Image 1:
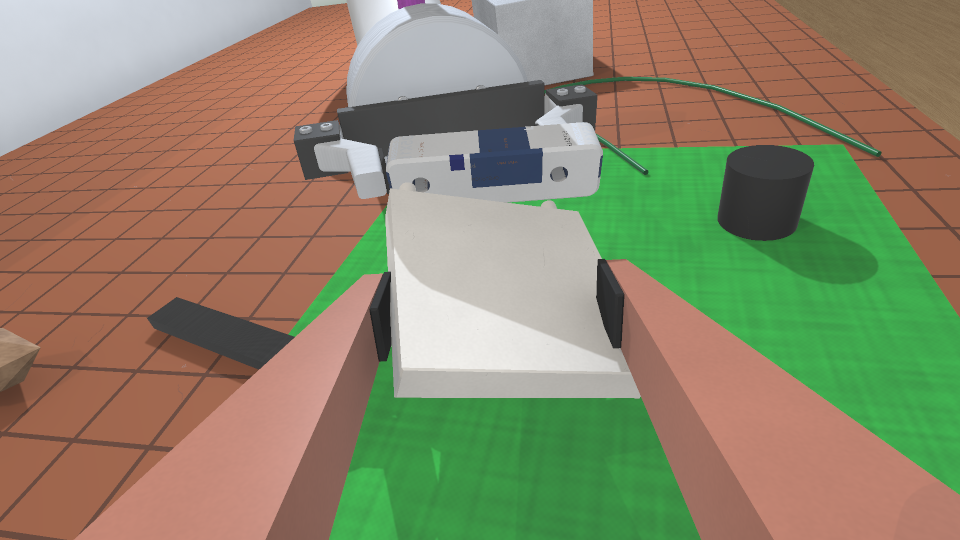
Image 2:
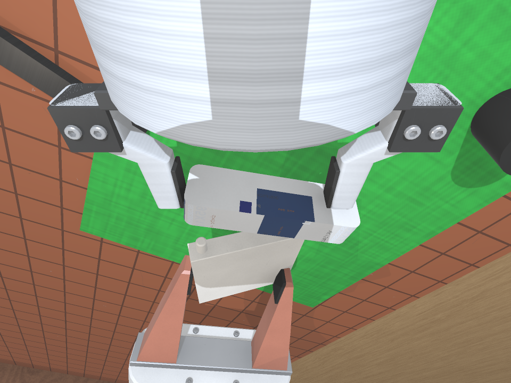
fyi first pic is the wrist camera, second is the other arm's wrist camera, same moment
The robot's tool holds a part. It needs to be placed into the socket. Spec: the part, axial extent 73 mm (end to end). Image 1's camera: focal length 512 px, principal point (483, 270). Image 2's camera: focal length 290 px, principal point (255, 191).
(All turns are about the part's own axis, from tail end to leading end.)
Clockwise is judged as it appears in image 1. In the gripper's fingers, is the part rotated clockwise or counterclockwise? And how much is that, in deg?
18 degrees clockwise
